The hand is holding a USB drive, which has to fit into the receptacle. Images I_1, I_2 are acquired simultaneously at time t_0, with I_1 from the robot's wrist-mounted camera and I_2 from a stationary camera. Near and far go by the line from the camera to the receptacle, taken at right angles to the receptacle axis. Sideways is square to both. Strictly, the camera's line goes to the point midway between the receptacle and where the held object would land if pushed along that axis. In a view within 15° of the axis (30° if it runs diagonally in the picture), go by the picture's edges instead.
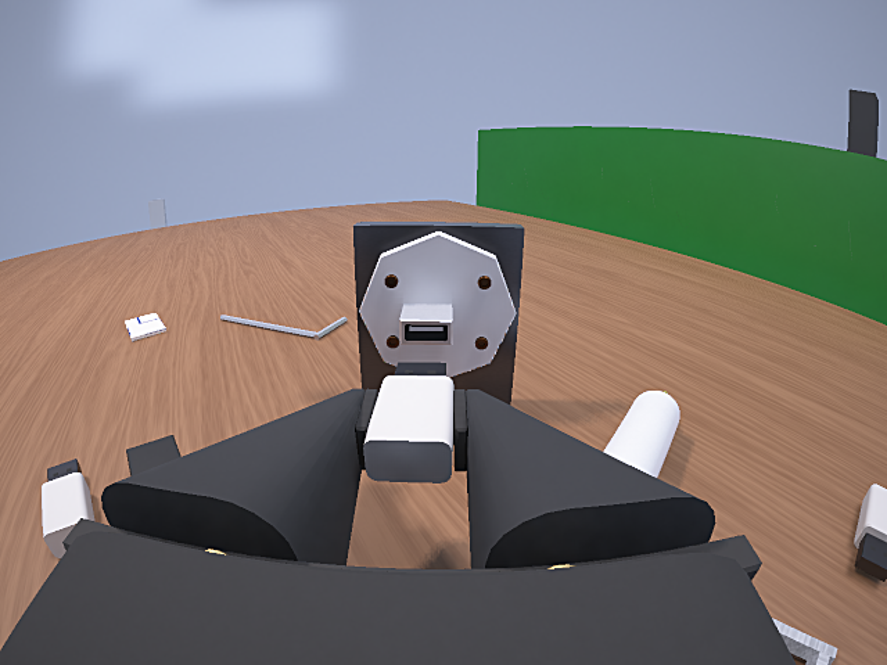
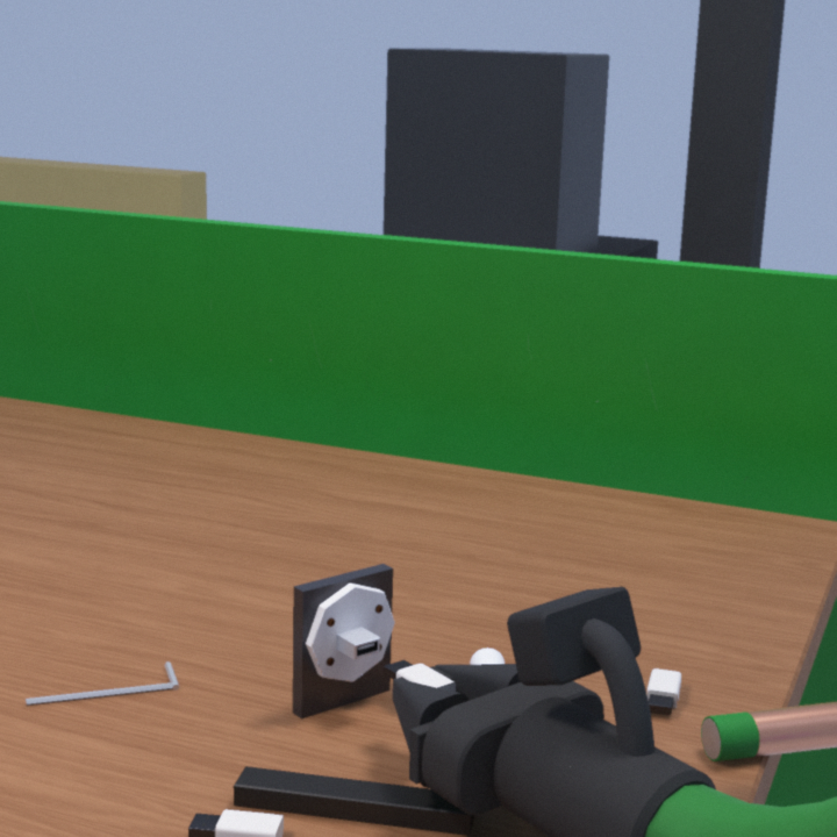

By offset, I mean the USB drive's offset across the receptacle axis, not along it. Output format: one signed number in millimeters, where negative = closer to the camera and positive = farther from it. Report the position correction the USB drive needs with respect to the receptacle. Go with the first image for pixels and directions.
-1.3

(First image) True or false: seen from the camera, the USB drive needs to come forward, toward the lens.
True

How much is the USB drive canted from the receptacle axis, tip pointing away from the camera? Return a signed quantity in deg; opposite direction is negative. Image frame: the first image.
1

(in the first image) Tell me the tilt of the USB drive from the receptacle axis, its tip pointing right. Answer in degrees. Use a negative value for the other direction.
2

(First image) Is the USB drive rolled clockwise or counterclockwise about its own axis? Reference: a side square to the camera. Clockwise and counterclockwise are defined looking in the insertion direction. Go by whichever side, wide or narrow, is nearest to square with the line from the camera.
Counterclockwise
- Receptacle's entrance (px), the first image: x=426, y=332
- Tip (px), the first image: x=422, y=370
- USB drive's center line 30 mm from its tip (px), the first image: x=411, y=439
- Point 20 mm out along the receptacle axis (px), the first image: x=423, y=363
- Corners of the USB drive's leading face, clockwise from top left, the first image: x=397, y=361, x=446, y=362, x=446, y=378, x=398, y=377
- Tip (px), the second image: x=393, y=666
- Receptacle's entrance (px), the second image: x=367, y=648
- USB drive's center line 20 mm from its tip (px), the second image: x=419, y=681
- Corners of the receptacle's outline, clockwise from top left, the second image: x=357, y=646, x=377, y=640, x=377, y=650, x=356, y=656
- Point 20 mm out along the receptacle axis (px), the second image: x=392, y=663
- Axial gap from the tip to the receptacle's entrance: 21.3 mm
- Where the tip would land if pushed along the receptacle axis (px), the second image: x=367, y=651
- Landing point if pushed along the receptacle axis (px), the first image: x=425, y=336

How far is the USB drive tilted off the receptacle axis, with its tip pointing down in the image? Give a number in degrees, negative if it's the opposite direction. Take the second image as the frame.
0
